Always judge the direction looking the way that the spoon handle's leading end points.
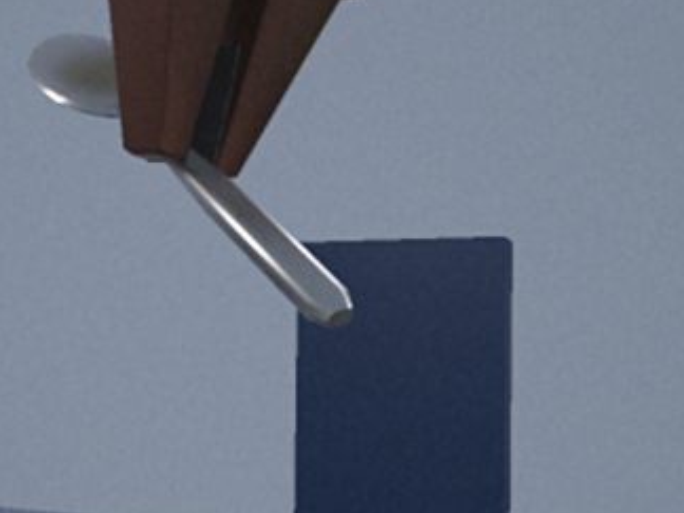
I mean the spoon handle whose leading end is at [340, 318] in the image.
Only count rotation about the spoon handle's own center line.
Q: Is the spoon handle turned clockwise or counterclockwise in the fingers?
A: clockwise
